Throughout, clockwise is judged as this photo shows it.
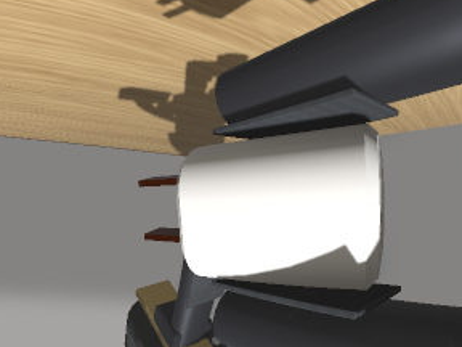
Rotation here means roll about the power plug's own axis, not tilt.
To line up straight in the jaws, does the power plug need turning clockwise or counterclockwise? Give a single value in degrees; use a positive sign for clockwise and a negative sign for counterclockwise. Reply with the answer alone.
12
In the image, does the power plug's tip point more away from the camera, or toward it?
Away
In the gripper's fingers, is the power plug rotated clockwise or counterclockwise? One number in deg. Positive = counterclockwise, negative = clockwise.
12
